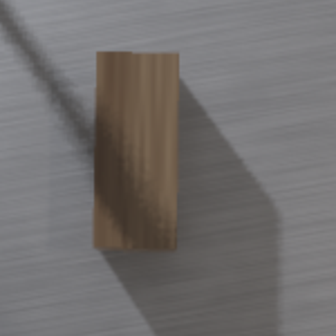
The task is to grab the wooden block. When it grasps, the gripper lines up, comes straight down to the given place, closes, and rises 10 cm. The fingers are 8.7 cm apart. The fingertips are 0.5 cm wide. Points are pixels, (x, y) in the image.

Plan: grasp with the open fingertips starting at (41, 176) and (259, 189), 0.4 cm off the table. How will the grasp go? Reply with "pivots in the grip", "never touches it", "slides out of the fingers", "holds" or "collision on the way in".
holds
